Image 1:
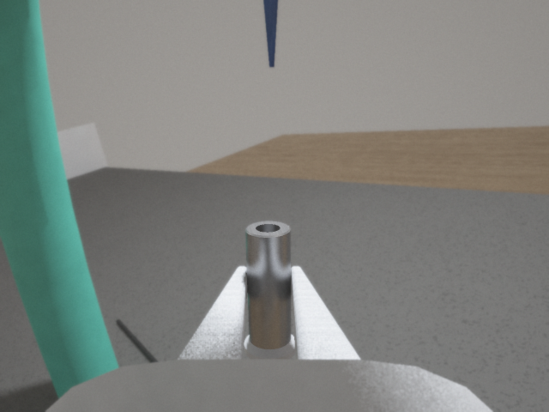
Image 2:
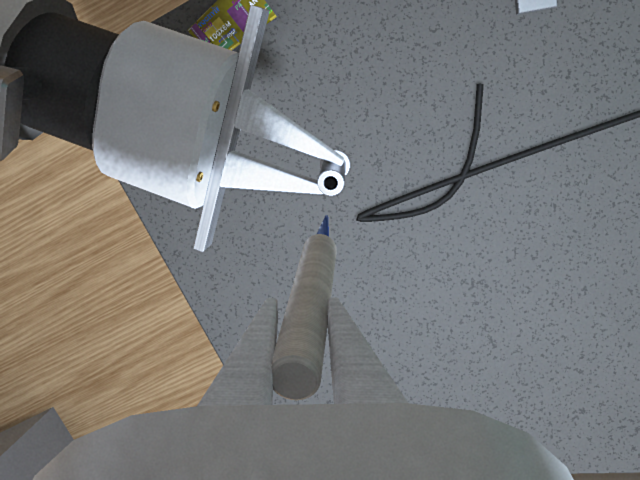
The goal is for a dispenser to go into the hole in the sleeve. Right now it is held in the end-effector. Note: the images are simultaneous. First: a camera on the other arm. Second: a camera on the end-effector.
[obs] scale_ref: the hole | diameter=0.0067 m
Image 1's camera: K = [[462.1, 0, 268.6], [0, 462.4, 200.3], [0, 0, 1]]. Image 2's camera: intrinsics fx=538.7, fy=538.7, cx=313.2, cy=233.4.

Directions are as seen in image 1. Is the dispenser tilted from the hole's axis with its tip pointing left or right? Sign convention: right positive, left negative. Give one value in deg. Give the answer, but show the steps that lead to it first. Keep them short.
Tip at (271, 67)
10 mm back along its center line: (271, 24)
If it were straight, that would be at (271, 24)
The difference has a component of 0.0 px left
At about 4.12 px/mm, that's 0.0 / 4.12 = 0.0 mm
Its tail end leans asin(0.0 / 10) = 0° that way
Answer: 0

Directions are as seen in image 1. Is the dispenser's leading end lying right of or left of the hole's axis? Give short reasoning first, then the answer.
Tip at (271, 67), hole at (267, 228)
Gap along the axis ≈ 41.9 mm
Pushed straight in, it lands at (274, 226)
Its miss has a component of 6.4 px right
Scale that way ≈ 3.66 px/mm
Offset = 6.4 / 3.66 = 1.7 mm
Answer: right

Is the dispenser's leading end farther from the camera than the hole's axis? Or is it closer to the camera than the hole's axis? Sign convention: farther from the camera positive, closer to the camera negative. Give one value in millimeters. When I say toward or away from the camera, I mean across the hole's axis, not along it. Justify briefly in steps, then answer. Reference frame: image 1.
Image 1: tip at (271, 67), hole at (267, 228)
Image 2: tip at (326, 216), hole at (330, 183)
Let g be the gap along the axis, d the offset away from image 1's camera, and s the offset to the right in image 1
s ≈ 1.7 mm
In image 1 it looks 39.9 mm out along the axis: 0.94 g + 0.34 d = 39.9
In image 2 it looks 1.2 mm across the axis (right is positive): 1.0 d - 0.1 s = 1.2
Solving: g = 42.0 mm, d = 1.4 mm
Answer: 1.4
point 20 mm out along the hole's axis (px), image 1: (266, 155)
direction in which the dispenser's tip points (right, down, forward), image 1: [0.02, 0.96, 0.29]
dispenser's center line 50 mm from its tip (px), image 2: (315, 270)
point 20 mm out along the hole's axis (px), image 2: (328, 195)
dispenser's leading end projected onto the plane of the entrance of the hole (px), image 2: (332, 187)

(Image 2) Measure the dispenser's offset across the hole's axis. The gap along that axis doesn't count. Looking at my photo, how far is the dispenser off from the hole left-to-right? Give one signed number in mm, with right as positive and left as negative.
+1.1 mm

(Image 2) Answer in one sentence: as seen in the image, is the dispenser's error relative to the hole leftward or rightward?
Its error is rightward.
